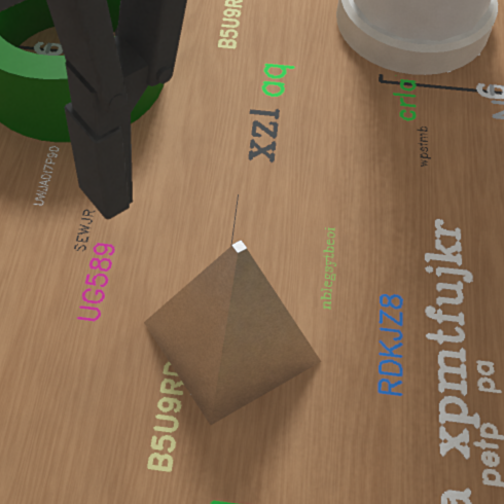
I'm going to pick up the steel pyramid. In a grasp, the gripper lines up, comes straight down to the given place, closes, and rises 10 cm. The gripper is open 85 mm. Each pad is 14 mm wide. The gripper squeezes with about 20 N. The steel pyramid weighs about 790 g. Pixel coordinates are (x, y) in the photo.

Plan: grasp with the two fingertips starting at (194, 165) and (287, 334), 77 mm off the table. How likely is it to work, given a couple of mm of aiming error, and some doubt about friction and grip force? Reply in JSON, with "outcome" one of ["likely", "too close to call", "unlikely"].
{"outcome": "too close to call"}
